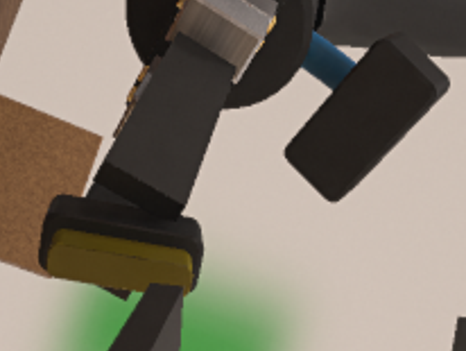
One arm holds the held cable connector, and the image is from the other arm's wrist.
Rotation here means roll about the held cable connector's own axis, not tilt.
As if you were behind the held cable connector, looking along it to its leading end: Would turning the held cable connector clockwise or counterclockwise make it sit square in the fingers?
Counterclockwise
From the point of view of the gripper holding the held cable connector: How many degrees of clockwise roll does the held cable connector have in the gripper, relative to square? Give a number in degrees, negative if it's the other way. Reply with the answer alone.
18
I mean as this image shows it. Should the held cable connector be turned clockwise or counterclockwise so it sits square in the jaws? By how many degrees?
Clockwise, 18°
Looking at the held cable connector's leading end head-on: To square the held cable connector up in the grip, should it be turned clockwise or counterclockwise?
Clockwise
